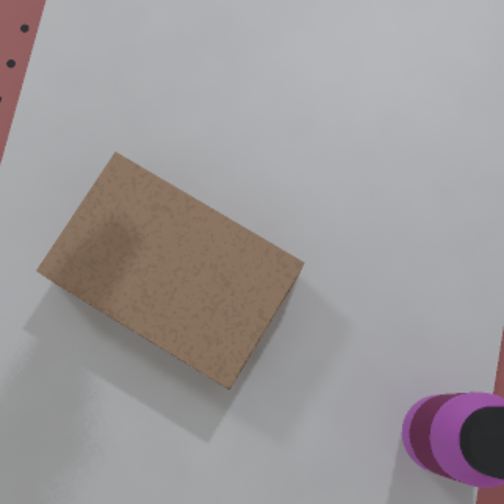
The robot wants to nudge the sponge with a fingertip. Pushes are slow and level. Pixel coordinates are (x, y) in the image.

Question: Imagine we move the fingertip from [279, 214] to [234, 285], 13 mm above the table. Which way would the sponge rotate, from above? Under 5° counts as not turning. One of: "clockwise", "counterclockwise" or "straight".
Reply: clockwise
